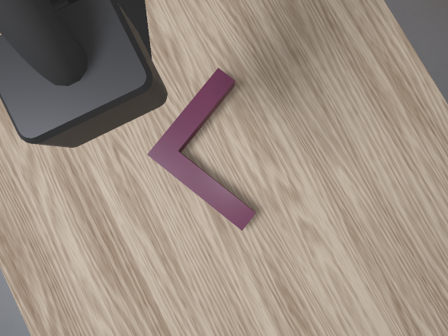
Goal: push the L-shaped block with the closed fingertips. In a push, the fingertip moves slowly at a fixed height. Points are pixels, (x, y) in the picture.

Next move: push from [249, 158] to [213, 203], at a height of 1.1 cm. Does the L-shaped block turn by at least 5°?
Yes.
